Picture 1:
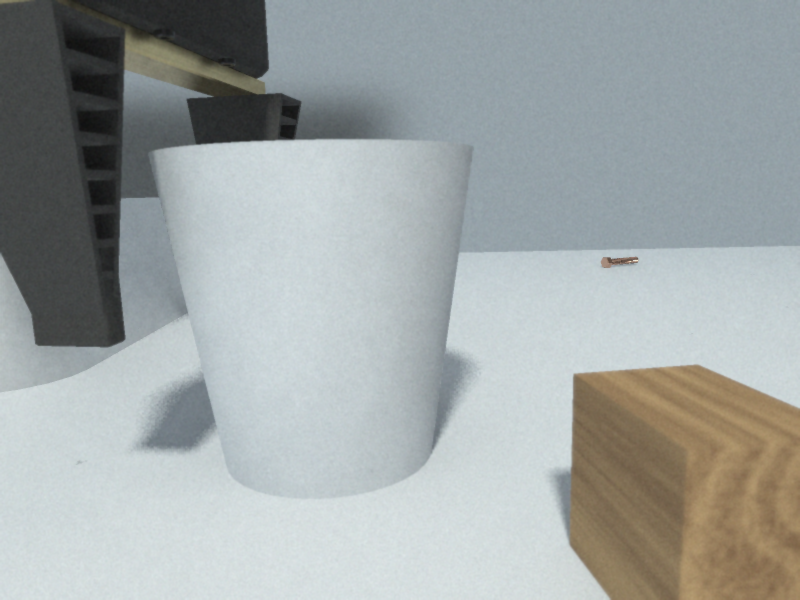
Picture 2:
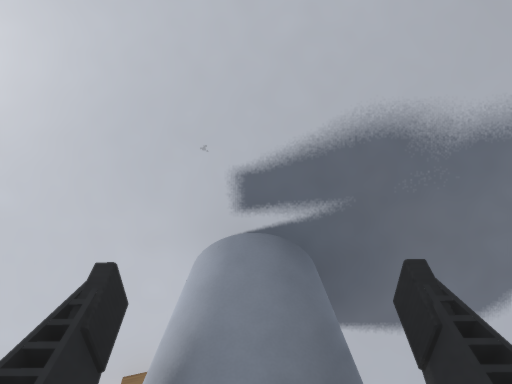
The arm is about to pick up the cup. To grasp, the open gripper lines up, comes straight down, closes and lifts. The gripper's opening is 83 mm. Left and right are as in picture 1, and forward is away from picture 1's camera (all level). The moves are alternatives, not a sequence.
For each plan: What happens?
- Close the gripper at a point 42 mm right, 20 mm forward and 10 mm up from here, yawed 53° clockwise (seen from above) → A finger hits the cup on the way in.
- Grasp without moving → It slips out as the fingers close.
